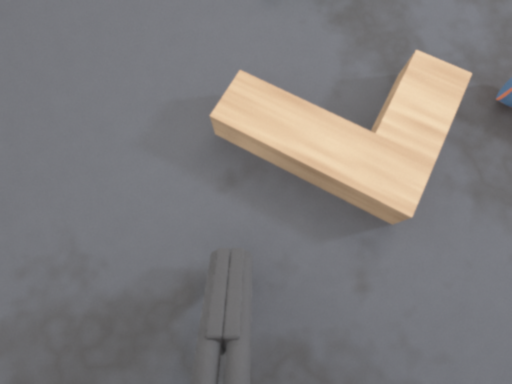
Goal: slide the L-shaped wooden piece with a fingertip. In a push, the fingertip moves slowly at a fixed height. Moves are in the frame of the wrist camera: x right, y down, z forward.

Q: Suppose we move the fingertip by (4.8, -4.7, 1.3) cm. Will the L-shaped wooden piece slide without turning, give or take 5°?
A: Yes.

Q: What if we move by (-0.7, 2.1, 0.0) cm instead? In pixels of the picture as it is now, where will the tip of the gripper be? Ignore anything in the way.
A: (213, 313)

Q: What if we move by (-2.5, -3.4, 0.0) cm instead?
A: (166, 169)
